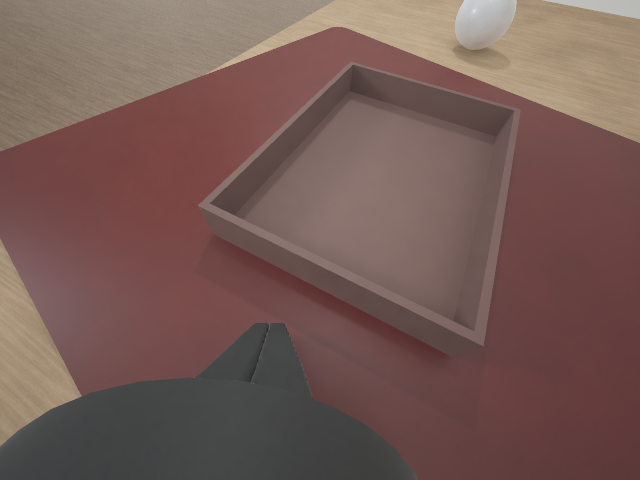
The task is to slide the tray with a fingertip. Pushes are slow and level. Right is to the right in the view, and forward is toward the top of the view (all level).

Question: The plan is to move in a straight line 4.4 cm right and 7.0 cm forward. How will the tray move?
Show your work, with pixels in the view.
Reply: The push goes from (269, 331) to (355, 211).
In the view, it goes mostly up.
The center of mass is at (383, 170).
The push's line passes through the center of mass.
Pushing up, through the center of mass, slides it with almost no turn.
Answer: It slides along with almost no turn.

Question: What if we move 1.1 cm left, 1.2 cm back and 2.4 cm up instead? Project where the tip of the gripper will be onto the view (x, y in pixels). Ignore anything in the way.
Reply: (223, 349)

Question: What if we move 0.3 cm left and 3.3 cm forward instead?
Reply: (270, 265)
